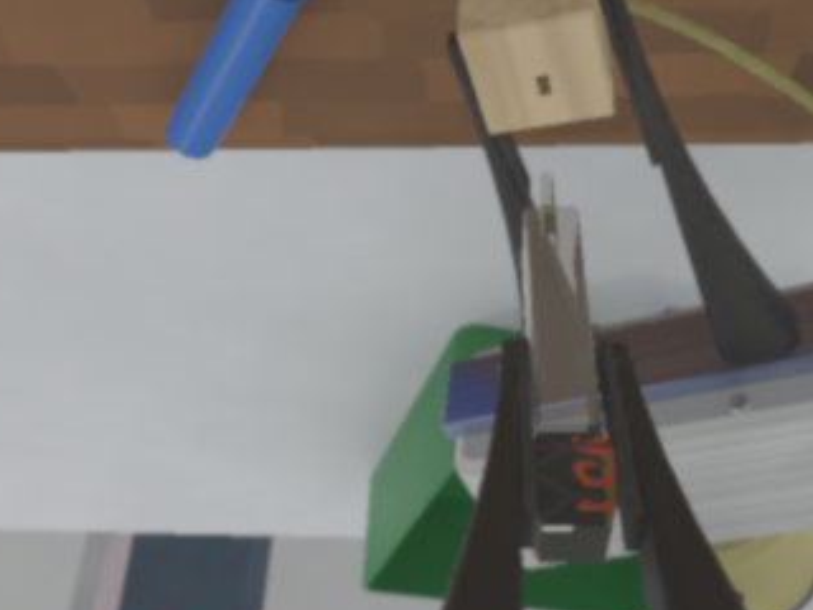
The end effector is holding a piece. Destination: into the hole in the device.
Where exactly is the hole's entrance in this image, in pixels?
x=544, y=85
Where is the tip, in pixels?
x=545, y=181
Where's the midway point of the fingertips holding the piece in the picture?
x=563, y=354
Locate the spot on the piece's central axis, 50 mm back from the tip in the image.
x=565, y=429
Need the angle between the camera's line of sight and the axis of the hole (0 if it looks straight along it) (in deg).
42 degrees
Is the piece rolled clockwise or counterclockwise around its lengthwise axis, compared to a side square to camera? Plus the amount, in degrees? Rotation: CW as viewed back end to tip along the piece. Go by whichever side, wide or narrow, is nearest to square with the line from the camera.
Unclear from this view: somewhere between 16 degrees clockwise and 16 degrees counterclockwise. I'd look again from closer, or from another side.
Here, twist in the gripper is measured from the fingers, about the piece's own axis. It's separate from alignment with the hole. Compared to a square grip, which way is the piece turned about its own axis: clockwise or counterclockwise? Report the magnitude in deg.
Can't tell exactly from this view: somewhere between 14 degrees clockwise and 18 degrees counterclockwise. I'd look again from closer, or from another side.
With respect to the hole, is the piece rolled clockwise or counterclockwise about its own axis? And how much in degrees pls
Hard to tell from this view: somewhere between 37 degrees clockwise and 5 degrees clockwise. A closer look or another angle would help.
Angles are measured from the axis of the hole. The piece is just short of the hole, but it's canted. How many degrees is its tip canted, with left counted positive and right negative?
+3°
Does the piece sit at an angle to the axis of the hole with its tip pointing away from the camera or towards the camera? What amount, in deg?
away, 8 degrees
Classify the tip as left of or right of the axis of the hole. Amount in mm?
right, 0.1 mm
